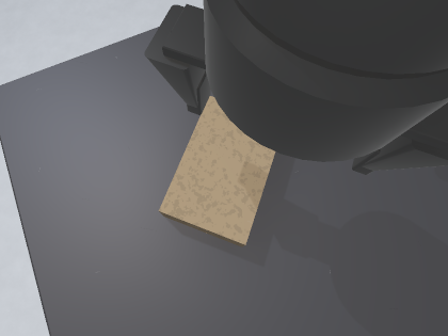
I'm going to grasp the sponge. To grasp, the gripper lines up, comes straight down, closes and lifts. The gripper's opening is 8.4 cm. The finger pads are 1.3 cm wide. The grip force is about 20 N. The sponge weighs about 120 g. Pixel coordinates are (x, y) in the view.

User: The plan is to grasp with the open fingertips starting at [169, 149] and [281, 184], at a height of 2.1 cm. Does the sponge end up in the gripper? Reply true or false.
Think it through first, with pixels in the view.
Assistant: Way in: clear.
The fingers overlap it by 0.5 cm from their tips.
Width at the pads: 6.0 cm
Once gripped, the pads press on it head-on.
Weight: about 120 g
Center of mass: [225, 168], 0.1 cm horizontally from the middle of where it's gripped
The pads can hold that.
Answer: true
